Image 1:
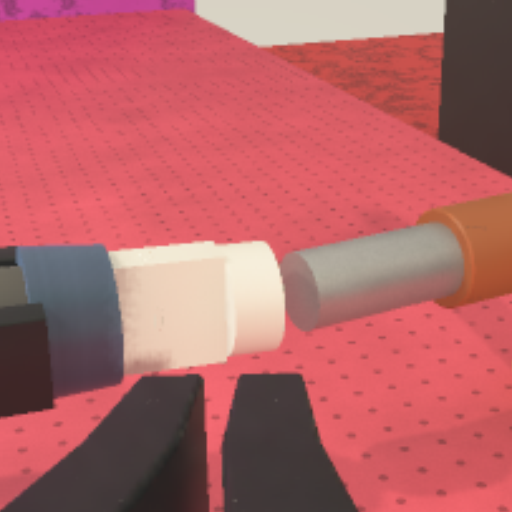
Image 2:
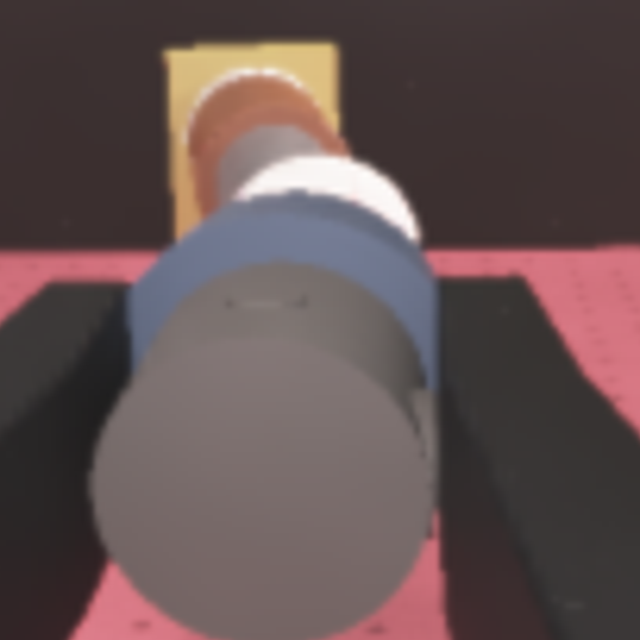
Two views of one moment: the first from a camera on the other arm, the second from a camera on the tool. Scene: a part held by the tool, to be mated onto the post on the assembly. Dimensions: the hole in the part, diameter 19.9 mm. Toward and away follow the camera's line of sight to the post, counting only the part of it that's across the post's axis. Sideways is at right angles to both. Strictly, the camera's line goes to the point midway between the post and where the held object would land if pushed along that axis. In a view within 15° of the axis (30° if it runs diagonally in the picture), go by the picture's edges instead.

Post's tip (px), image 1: (298, 292)
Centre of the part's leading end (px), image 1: (267, 295)
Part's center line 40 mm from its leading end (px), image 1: (98, 316)
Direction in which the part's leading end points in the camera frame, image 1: [0.96, -0.12, 0.27]
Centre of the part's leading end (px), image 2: (318, 254)
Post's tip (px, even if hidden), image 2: (301, 248)
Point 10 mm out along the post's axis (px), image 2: (310, 268)
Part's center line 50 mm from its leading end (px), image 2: (288, 380)
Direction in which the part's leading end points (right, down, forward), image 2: [0.06, -0.21, 0.98]
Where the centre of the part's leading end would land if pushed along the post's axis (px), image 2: (310, 237)
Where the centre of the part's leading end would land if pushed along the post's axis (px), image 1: (301, 287)
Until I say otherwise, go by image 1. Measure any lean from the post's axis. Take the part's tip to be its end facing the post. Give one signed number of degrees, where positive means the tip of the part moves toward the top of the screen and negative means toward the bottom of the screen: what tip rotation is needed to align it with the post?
6
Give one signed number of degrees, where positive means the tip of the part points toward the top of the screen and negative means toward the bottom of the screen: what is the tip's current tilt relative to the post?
-6
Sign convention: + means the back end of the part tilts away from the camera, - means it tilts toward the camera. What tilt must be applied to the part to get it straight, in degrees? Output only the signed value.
-8
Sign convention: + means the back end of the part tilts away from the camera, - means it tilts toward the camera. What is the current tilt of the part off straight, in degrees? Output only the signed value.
+8
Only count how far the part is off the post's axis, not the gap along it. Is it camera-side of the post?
Yes.
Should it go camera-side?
No.
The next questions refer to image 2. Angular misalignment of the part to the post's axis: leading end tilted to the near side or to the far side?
Far side
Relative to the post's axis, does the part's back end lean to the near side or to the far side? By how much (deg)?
Near side, 5°
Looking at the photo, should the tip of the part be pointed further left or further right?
It should be pointed further left.
